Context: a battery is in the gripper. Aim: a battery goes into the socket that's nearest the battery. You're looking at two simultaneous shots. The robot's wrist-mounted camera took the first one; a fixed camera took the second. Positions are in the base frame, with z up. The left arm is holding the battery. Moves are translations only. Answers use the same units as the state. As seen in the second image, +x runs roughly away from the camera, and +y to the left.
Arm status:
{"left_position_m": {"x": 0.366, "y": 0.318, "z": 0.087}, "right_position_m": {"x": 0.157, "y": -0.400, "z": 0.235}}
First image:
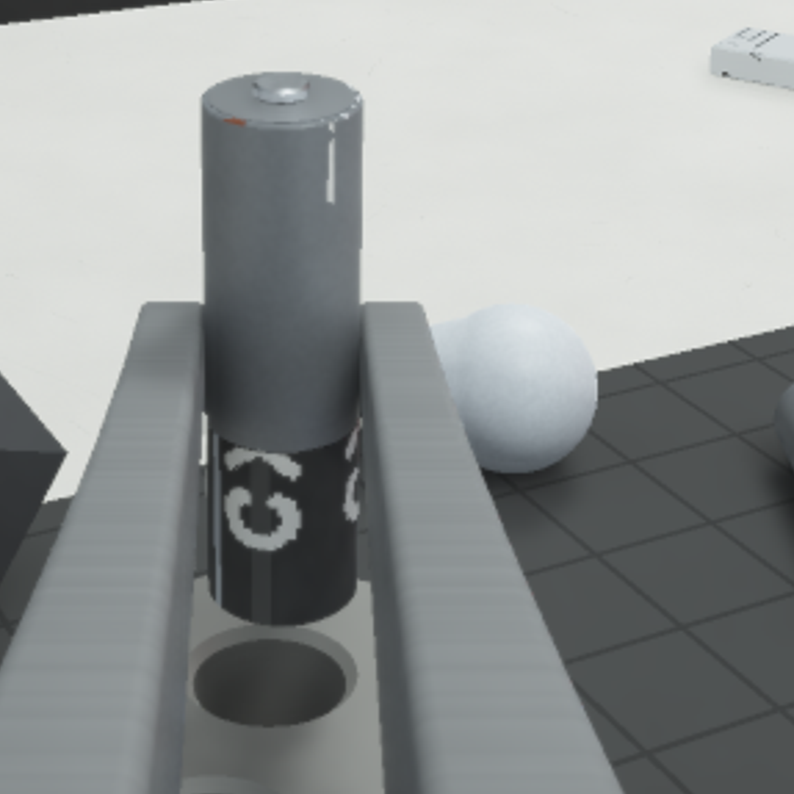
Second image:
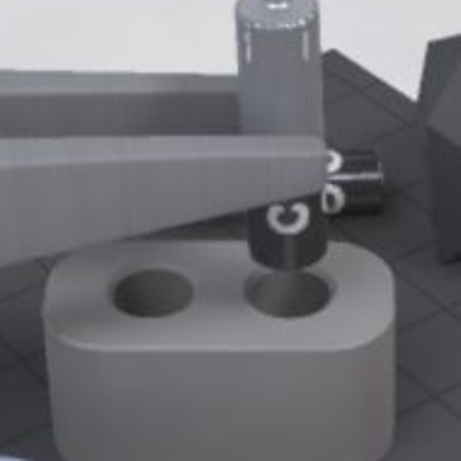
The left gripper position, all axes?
{"x": 0.366, "y": 0.318, "z": 0.087}
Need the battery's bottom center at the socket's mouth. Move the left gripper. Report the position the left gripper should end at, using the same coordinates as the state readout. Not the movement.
{"x": 0.367, "y": 0.318, "z": 0.077}
